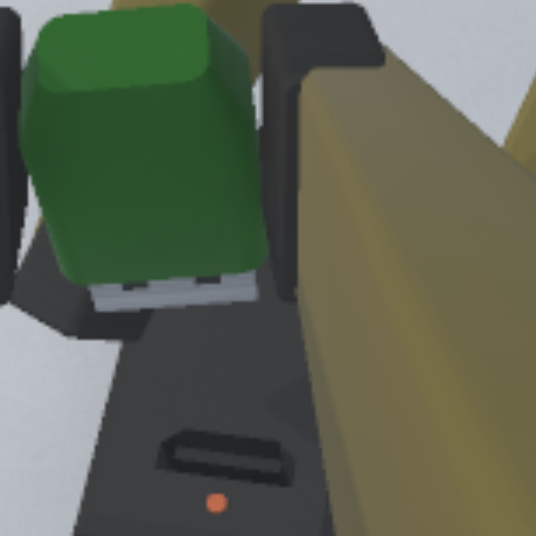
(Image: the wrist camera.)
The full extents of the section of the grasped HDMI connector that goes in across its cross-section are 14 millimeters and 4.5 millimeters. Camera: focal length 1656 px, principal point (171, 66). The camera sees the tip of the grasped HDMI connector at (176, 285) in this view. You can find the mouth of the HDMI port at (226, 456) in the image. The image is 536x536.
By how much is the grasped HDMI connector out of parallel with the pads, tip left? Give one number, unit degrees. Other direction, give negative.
-7

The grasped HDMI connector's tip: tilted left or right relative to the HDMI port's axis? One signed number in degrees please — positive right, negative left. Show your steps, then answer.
Tip at (176, 285)
30 mm back along its center line: (129, 77)
If it were straight, that would be at (114, 76)
The difference has a component of 14.6 px right
At about 13.62 px/mm, that's 14.6 / 13.62 = 1.1 mm
Its tail end leans asin(1.1 / 30) = 2° that way, so its tip points left
Answer: -2

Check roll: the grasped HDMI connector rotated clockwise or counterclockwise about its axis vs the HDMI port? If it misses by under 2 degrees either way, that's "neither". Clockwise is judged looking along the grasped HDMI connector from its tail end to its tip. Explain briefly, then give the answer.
Across its tip, its midline runs from (97, 291) to (256, 279)
Matched to the HDMI port, that would run from (99, 275) to (255, 295)
So it's rolled about 13° counterclockwise
Answer: Counterclockwise

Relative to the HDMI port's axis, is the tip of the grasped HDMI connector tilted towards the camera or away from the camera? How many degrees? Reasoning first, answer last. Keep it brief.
If it were straight, the grasped HDMI connector would be seen about 32° from end-on
It's seen about 31° from end-on
Its tail end leans 32 - 31 = 1° towards the camera, so its tip points away from the camera
Answer: 1 degree away

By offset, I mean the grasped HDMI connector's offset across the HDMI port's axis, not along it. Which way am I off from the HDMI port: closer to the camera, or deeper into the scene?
Deeper into the scene.

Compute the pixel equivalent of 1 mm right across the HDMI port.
9.7

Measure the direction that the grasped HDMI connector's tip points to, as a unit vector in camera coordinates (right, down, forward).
[0.12, 0.61, 0.78]

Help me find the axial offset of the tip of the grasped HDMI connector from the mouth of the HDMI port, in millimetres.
33.0

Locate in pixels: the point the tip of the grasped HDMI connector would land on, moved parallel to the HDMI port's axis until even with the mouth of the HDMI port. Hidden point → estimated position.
(225, 448)
